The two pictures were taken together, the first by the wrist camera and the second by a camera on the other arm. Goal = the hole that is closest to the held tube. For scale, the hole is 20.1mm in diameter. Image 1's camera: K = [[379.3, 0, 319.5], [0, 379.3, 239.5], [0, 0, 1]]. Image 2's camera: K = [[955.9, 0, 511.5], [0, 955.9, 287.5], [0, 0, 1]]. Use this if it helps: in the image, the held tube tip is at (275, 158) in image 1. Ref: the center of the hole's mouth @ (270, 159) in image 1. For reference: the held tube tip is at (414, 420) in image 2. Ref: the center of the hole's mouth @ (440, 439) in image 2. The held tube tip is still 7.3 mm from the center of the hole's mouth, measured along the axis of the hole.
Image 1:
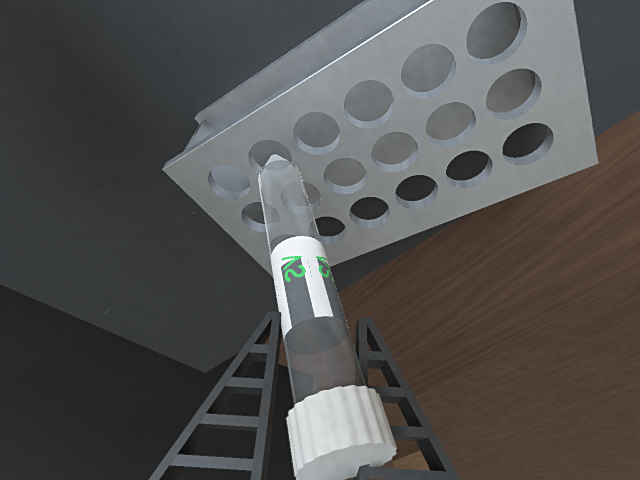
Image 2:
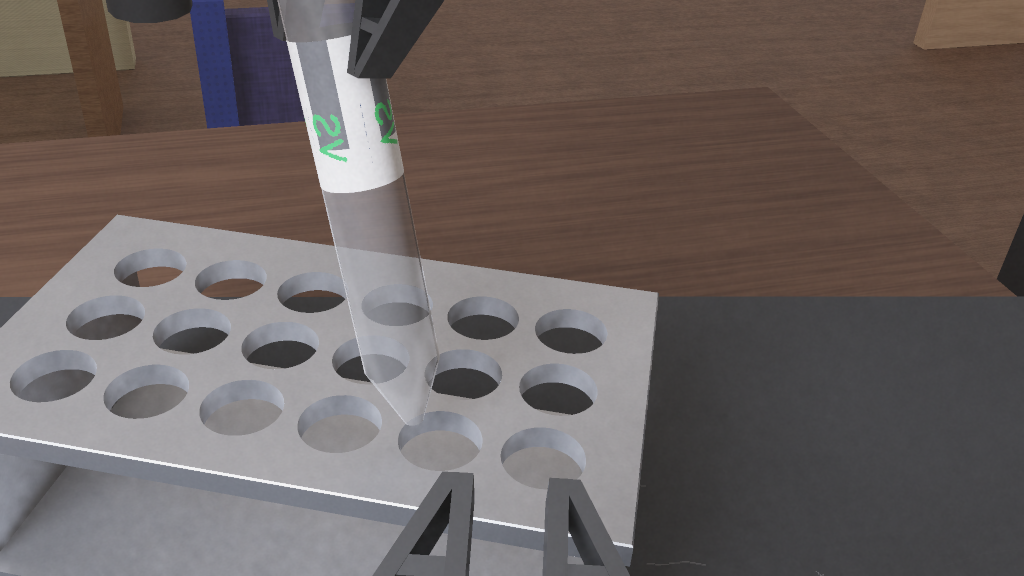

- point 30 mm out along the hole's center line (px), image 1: (259, 200)
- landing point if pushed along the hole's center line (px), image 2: (414, 443)
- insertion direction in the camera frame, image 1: [0.05, -0.68, 0.73]
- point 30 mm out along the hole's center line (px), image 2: (441, 340)
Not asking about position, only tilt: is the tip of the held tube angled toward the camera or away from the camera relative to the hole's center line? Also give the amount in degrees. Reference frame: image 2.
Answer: toward, 11 deg
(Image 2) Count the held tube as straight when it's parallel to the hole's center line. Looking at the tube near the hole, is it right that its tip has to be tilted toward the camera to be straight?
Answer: No
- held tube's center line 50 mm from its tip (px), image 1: (293, 236)
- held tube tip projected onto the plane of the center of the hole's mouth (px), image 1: (277, 150)
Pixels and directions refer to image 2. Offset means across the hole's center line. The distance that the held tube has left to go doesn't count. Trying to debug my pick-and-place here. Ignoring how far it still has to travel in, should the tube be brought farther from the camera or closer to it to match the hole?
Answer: Farther
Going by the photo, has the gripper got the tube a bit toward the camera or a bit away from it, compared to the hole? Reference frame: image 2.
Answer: A bit toward the camera, 0.9 mm.
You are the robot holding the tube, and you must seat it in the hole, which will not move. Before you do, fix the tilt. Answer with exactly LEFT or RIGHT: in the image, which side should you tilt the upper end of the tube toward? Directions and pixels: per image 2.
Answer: RIGHT
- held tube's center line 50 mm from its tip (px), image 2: (371, 220)
